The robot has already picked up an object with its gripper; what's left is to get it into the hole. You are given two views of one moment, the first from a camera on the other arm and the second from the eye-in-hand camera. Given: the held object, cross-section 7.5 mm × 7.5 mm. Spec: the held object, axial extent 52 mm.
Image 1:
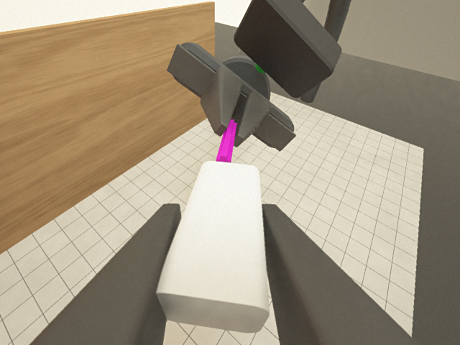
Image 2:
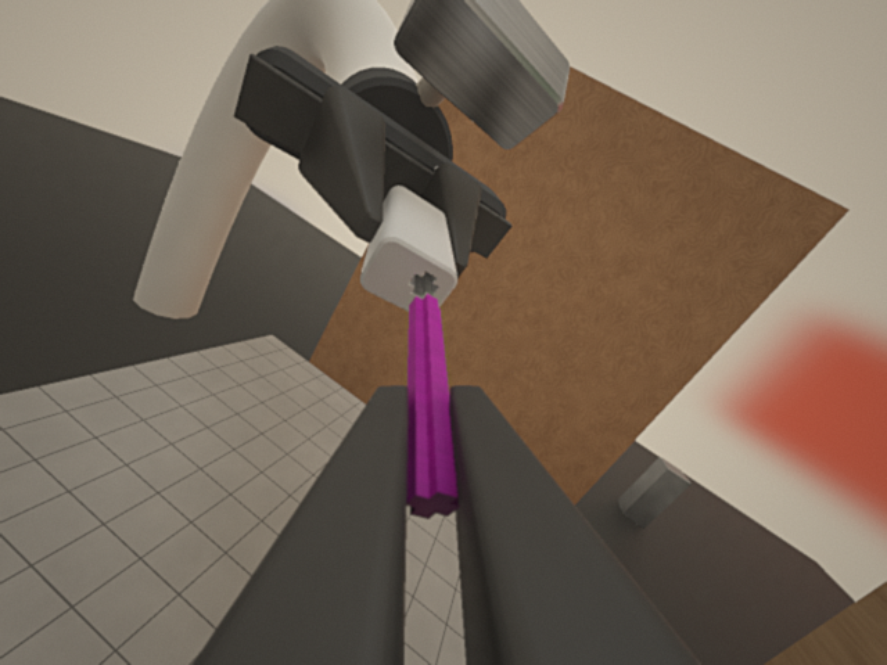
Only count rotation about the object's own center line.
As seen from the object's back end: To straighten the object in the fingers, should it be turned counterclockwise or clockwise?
counterclockwise
